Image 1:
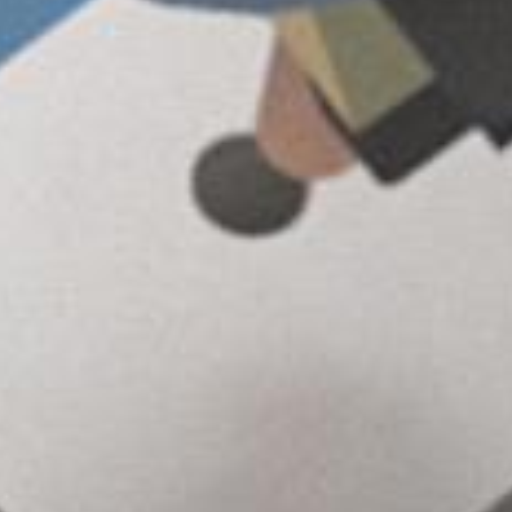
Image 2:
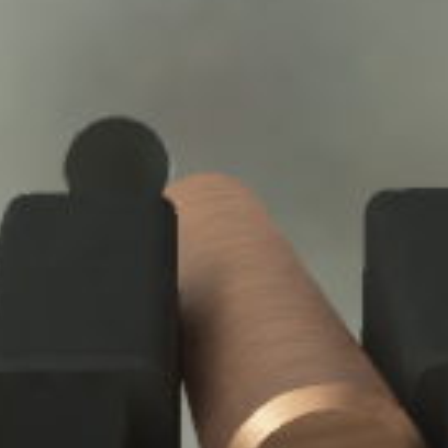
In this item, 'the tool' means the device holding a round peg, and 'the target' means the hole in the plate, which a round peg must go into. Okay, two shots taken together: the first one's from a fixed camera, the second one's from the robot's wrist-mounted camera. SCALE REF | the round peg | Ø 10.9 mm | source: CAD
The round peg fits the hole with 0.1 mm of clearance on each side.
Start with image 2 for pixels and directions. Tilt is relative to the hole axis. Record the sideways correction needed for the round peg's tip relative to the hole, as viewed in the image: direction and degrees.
Right, 4°

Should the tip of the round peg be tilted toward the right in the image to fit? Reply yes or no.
yes

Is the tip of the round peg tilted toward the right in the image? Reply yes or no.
no

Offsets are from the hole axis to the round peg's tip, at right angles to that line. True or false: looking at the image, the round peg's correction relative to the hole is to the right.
False

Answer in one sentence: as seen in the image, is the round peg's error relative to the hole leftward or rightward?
Its error is rightward.

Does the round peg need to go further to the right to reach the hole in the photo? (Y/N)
N

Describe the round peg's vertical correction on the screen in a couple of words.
Move it up

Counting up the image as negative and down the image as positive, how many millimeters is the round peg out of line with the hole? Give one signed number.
+1.1 mm

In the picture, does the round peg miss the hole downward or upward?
It misses downward in the picture.
